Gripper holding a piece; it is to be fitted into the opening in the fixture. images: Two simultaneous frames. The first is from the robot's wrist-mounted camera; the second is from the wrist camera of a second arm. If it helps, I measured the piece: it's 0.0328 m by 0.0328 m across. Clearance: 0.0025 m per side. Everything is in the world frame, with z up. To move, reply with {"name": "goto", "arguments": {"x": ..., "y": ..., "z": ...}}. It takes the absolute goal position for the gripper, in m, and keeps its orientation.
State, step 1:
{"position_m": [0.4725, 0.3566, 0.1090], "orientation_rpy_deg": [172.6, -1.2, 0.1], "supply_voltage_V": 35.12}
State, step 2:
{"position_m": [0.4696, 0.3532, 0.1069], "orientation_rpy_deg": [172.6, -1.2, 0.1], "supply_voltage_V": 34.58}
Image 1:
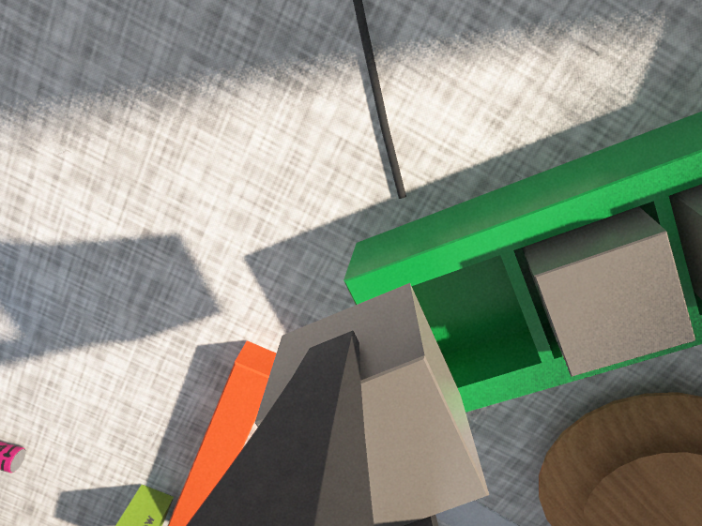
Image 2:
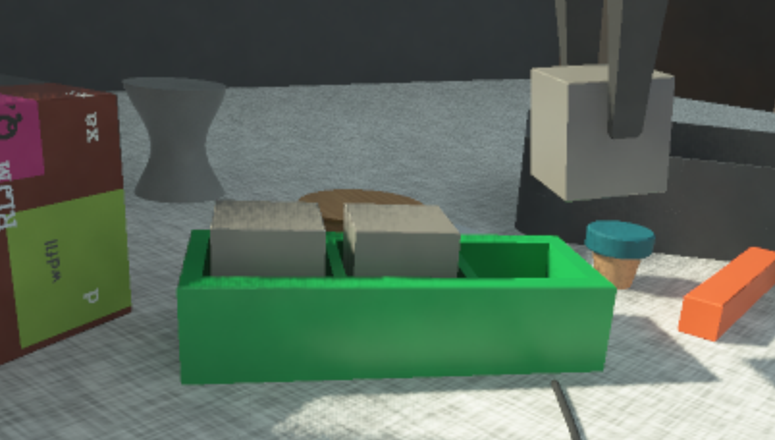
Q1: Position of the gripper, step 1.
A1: [0.4725, 0.3566, 0.1090]
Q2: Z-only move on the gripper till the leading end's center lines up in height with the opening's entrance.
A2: {"name": "goto", "arguments": {"x": 0.4696, "y": 0.3532, "z": 0.0756}}
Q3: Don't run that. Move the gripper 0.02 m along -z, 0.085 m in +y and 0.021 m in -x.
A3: {"name": "goto", "arguments": {"x": 0.4486, "y": 0.4382, "z": 0.0869}}
